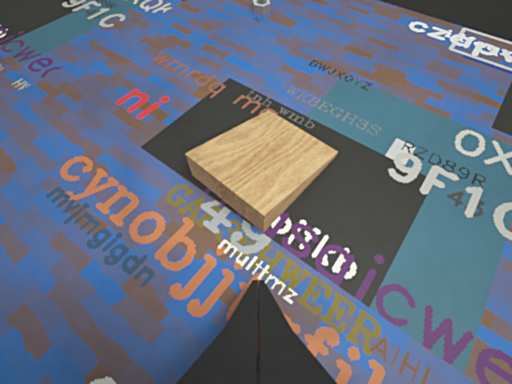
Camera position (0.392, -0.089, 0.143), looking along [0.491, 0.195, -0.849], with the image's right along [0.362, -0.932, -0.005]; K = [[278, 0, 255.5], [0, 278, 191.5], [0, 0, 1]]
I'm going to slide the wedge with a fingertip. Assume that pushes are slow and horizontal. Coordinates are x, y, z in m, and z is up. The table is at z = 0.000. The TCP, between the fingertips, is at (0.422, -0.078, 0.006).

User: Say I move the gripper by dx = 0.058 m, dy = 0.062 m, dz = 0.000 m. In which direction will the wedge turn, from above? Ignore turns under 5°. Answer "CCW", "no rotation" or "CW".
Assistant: CW

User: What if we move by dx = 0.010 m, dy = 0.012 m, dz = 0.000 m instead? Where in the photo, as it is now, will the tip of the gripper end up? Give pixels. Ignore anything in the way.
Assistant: (243, 257)
